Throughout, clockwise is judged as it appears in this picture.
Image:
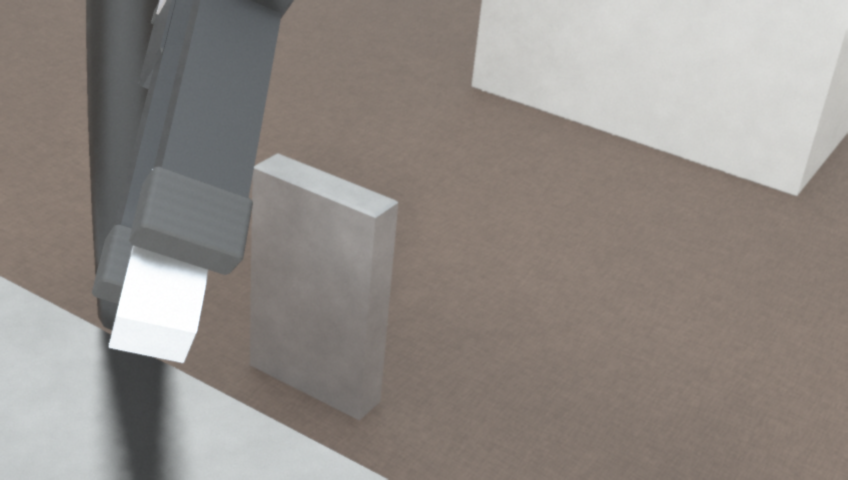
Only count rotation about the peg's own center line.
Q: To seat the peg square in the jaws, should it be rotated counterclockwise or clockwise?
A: clockwise
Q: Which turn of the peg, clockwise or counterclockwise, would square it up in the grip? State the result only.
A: clockwise
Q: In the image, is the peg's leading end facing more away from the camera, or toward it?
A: toward
